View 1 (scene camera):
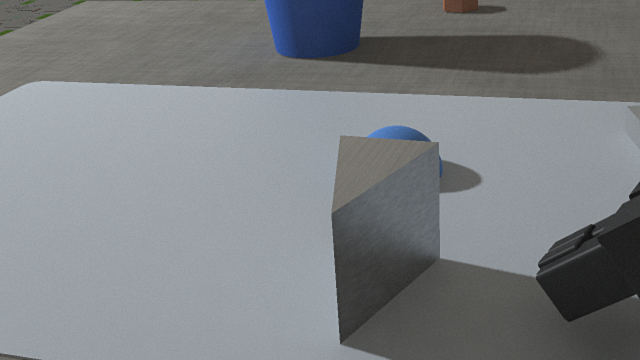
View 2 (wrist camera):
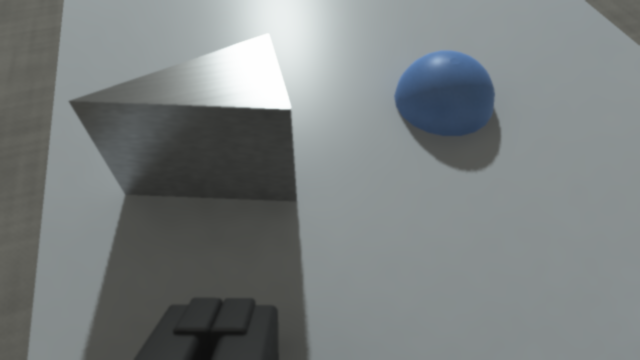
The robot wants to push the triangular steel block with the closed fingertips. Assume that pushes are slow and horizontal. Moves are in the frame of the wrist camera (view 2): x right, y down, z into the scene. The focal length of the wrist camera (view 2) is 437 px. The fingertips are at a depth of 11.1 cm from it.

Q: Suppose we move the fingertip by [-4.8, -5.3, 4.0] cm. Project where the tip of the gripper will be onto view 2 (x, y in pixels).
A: [111, 138]

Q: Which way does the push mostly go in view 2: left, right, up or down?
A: up

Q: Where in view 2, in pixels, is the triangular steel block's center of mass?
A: [225, 132]

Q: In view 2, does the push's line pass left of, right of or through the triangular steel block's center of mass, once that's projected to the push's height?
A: Left of it

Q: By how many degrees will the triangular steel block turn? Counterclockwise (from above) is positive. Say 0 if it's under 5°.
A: -29
